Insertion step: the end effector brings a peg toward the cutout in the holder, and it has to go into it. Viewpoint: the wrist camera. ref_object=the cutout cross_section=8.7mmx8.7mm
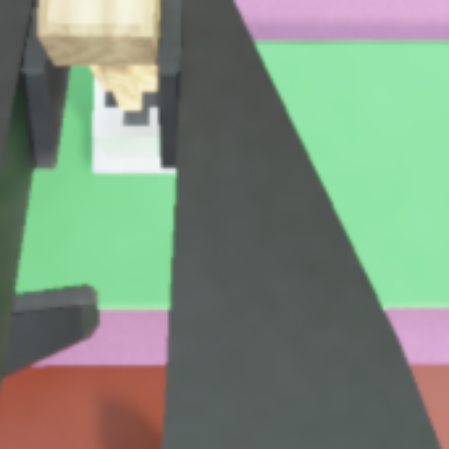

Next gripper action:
It's lined up and straight, so slide it straight in.
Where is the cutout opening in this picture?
(136,94)
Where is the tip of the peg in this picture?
(131,81)
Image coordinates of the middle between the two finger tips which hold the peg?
(116,15)
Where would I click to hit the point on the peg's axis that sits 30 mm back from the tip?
(112,26)
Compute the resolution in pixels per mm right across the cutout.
7.5
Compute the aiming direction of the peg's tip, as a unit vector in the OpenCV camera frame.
[-0.04, 0.28, 0.96]
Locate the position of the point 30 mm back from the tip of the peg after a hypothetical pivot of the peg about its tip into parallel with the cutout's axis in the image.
(112,26)
